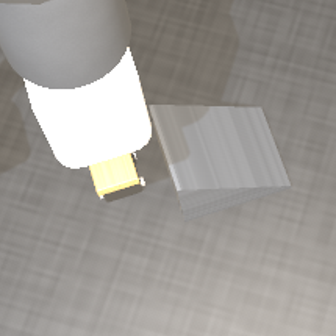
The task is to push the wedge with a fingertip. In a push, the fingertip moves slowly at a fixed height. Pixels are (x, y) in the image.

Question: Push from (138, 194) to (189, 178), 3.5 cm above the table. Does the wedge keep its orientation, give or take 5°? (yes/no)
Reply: no
